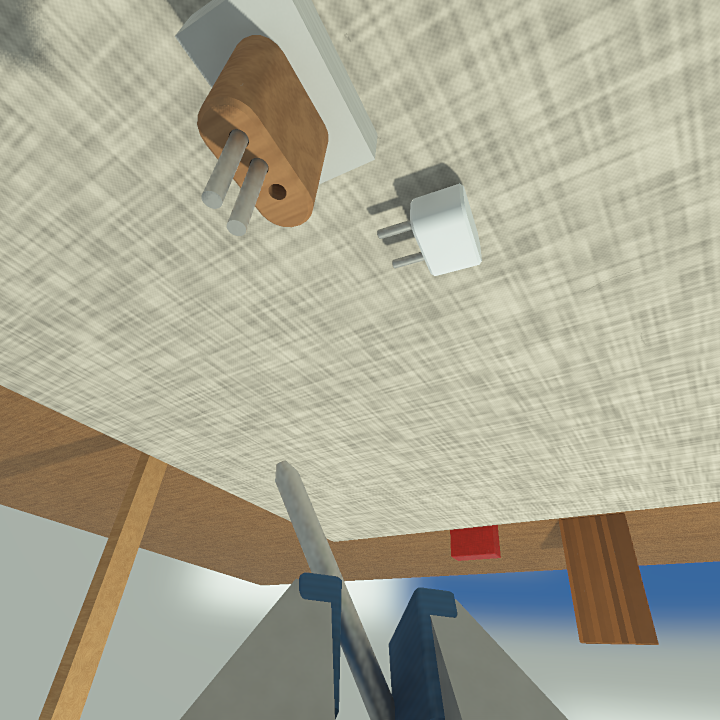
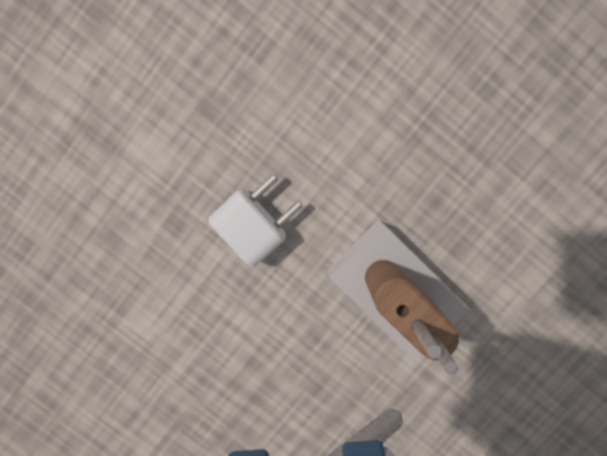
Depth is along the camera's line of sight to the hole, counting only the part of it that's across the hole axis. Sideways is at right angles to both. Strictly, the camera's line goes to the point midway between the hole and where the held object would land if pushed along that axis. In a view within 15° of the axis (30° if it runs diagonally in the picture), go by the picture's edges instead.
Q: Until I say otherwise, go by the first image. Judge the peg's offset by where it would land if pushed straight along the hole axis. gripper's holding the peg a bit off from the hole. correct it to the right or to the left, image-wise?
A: to the left
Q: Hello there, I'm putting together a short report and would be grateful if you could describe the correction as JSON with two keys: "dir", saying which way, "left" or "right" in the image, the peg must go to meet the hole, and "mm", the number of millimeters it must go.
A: {"dir": "left", "mm": 16.6}
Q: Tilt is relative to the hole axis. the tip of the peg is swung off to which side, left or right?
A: left
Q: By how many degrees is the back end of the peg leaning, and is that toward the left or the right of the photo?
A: 33°, toward the right.
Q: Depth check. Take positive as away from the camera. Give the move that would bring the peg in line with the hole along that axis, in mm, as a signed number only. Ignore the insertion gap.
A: -1.1
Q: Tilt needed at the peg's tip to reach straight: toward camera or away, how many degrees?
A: Away, 8°
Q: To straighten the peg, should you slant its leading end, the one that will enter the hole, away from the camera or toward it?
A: away
